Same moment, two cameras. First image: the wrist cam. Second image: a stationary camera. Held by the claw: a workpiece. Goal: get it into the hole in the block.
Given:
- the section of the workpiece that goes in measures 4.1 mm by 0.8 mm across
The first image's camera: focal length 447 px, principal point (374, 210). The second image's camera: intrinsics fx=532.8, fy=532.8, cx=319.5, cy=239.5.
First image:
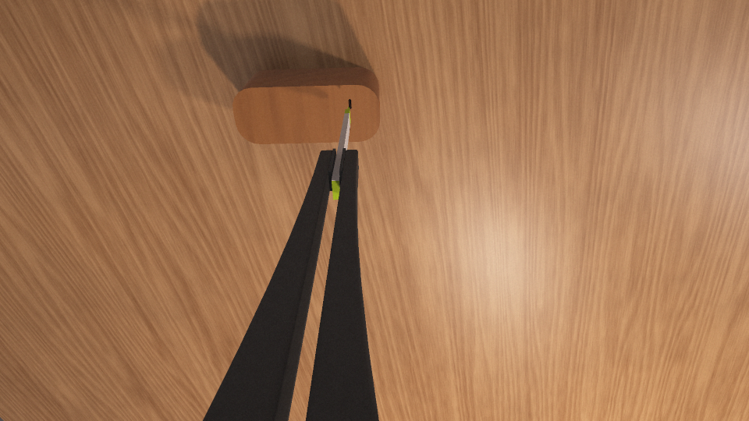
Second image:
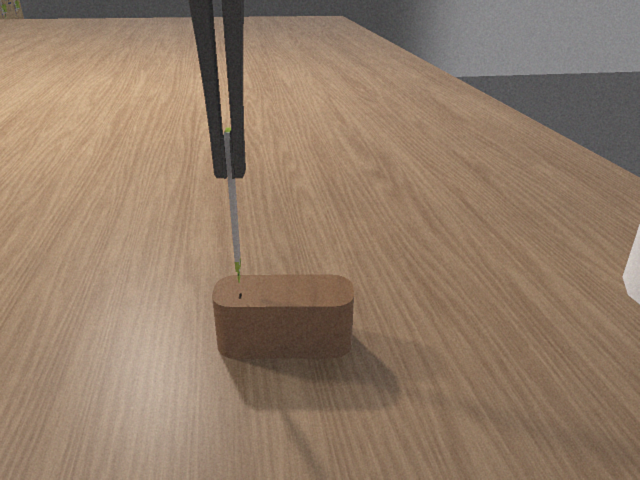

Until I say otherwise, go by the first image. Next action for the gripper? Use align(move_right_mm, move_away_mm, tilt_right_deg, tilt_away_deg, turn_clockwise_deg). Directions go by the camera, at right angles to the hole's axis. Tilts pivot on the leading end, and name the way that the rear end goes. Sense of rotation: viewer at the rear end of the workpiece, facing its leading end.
align(0.0, 0.0, 0, 0, 0)
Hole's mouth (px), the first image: (349, 104)
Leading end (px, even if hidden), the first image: (349, 109)
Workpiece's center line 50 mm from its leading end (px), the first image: (341, 159)
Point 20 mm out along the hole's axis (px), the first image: (347, 119)
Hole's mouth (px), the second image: (240, 295)
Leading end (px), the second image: (239, 282)
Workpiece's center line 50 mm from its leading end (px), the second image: (231, 181)
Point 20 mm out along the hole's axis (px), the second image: (237, 258)
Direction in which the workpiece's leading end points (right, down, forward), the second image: [-0.01, 0.88, 0.48]
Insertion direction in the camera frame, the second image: [-0.01, 0.88, 0.48]
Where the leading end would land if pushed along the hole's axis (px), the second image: (240, 295)
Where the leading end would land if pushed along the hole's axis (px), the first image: (349, 104)
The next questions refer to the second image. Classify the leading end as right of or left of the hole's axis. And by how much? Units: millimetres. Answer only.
0.0 mm
